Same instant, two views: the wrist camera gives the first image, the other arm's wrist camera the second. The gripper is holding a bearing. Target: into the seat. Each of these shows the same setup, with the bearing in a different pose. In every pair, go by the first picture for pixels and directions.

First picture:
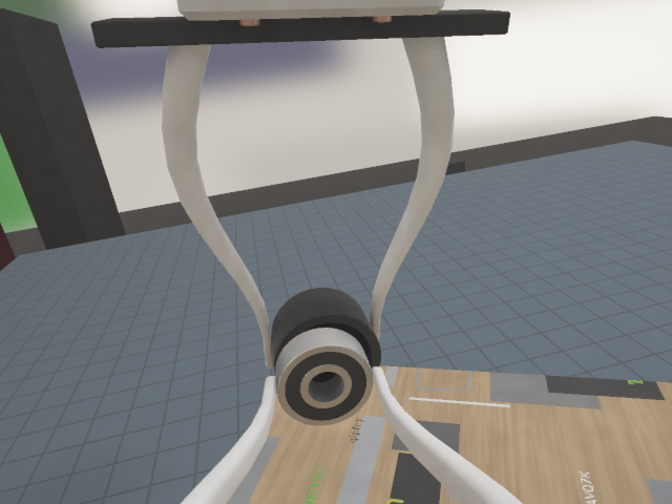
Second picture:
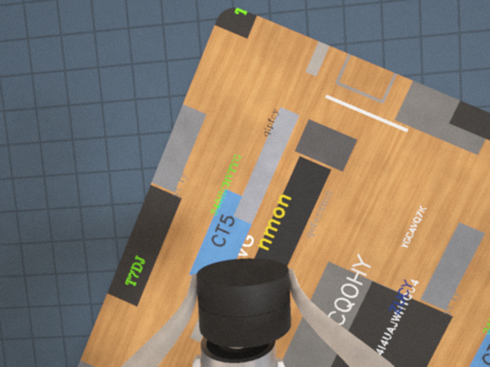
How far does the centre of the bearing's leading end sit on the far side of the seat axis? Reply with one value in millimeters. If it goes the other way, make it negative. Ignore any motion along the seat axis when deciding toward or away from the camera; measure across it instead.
-2.9
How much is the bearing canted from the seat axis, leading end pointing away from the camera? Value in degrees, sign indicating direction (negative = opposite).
-2
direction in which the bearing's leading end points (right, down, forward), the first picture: [-0.17, -0.35, 0.92]

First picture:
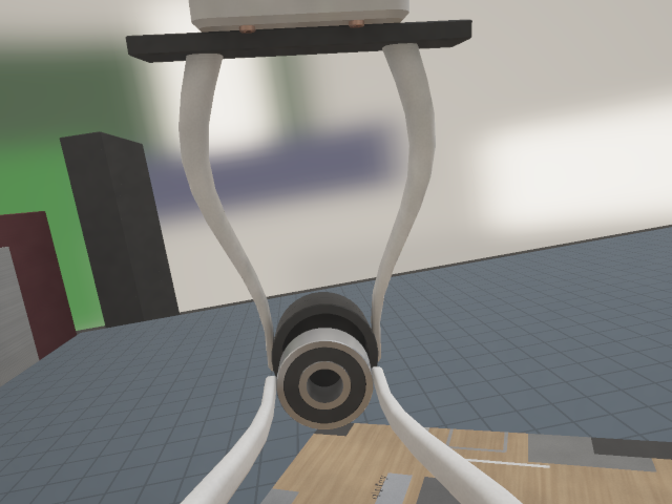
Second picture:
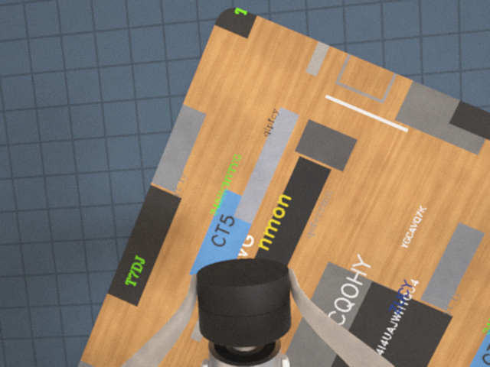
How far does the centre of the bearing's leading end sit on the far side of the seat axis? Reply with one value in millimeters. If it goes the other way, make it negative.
+2.0
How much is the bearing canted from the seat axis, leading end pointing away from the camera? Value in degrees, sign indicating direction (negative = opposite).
-6
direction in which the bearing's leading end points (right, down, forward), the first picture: [-0.03, -0.20, 0.98]

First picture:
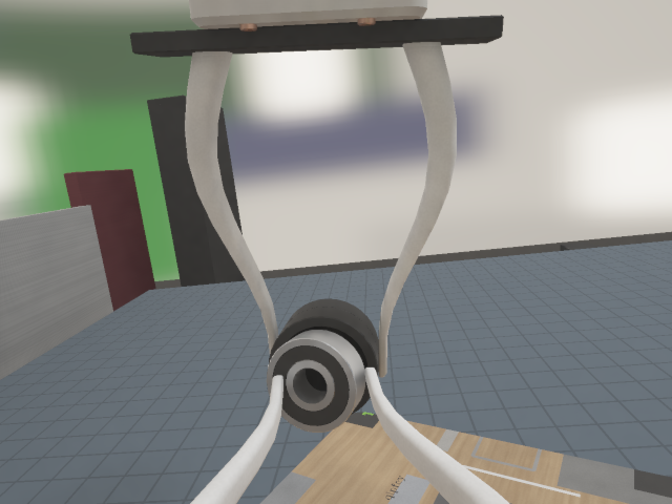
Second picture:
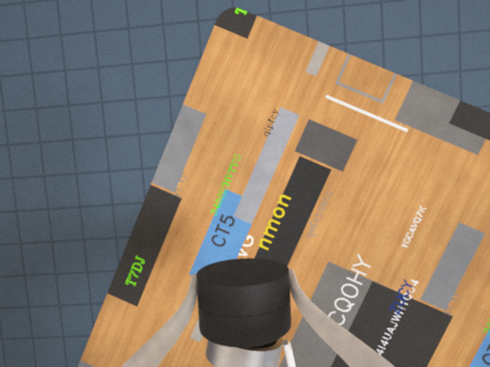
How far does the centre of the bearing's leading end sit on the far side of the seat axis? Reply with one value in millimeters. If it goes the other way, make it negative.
-0.1
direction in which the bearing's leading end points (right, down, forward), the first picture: [0.33, -0.10, 0.94]
